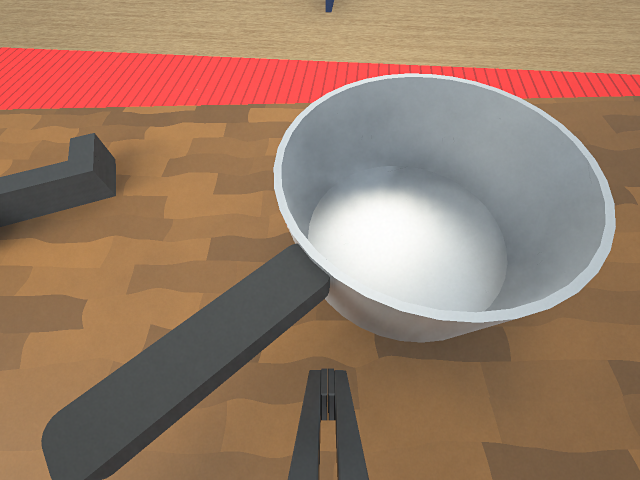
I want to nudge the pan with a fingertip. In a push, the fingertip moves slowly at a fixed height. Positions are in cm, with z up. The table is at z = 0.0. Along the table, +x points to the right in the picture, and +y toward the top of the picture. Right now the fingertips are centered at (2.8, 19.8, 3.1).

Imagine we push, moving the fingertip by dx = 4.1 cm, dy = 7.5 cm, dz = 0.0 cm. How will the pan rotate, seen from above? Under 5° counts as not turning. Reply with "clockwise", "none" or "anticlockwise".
none

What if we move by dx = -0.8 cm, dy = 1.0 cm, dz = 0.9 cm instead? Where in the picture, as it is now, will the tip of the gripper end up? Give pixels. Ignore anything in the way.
(308, 350)

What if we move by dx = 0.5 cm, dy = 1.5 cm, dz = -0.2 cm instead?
(339, 342)
